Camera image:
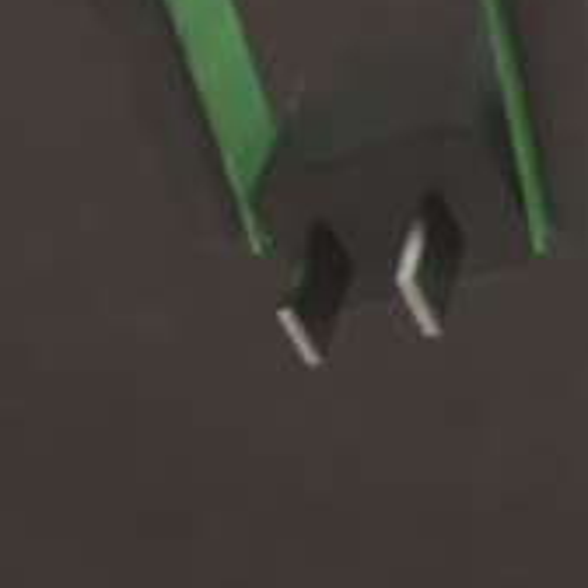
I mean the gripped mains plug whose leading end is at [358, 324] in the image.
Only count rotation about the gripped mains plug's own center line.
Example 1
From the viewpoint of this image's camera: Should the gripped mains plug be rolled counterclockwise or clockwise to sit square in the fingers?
Clockwise
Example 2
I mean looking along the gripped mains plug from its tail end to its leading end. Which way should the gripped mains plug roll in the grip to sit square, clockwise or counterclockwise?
Counterclockwise
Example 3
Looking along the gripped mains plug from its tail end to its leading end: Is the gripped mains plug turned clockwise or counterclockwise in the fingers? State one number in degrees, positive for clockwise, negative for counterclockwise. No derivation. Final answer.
15
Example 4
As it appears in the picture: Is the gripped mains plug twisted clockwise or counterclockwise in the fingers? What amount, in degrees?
Counterclockwise, 15°
